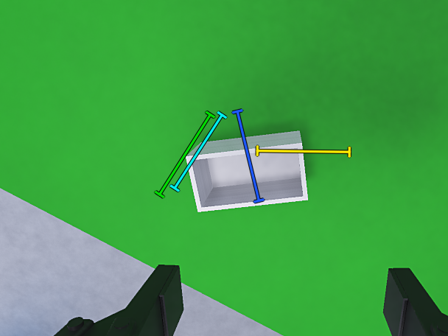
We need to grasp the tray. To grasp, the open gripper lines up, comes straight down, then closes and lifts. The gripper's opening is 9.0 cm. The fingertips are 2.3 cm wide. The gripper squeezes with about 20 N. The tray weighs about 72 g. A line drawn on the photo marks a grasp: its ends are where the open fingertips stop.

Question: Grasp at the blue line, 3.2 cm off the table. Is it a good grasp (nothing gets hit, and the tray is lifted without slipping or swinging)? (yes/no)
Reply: yes
